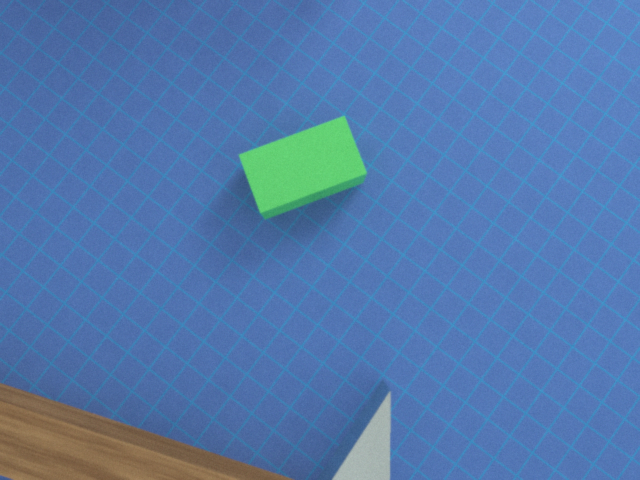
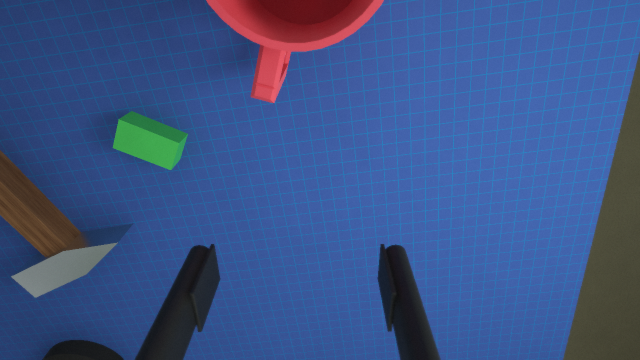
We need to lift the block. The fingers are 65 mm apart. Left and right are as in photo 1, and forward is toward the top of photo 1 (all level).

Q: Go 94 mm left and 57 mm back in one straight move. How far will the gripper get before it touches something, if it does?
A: All the way
